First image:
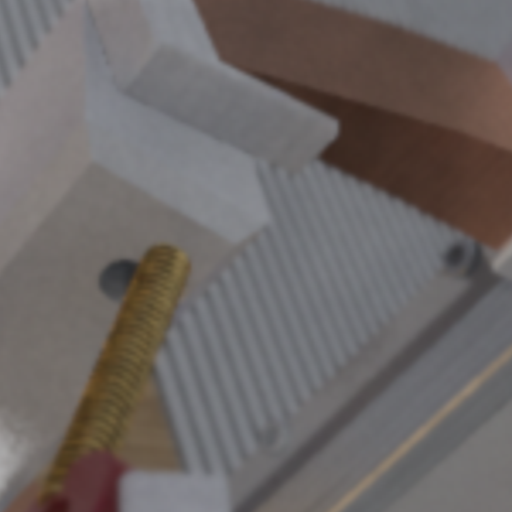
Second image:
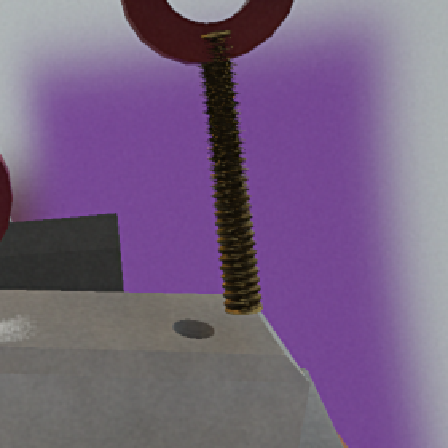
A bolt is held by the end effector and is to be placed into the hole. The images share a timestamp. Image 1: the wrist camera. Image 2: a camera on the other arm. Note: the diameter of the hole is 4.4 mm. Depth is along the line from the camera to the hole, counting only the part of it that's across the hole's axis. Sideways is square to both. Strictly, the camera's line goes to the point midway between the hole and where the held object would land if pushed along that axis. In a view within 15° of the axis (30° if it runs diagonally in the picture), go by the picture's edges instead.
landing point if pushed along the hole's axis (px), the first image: (165, 244)
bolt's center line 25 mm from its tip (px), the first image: (81, 469)
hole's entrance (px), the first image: (125, 281)
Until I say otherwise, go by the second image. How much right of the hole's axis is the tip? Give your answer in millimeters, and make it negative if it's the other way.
4.8
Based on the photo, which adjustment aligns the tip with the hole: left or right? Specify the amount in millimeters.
left, 4.8 mm
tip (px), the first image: (167, 262)
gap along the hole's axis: 2.6 mm
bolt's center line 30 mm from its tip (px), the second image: (212, 23)
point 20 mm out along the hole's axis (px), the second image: (213, 148)
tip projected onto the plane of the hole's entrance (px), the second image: (240, 332)
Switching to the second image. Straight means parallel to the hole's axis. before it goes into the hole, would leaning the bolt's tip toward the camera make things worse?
yes
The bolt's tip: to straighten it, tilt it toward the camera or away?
Away, by 10°.
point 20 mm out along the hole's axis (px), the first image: (133, 446)
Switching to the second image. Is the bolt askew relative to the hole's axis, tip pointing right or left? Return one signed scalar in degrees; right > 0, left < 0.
13
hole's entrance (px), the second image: (193, 328)
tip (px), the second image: (243, 310)
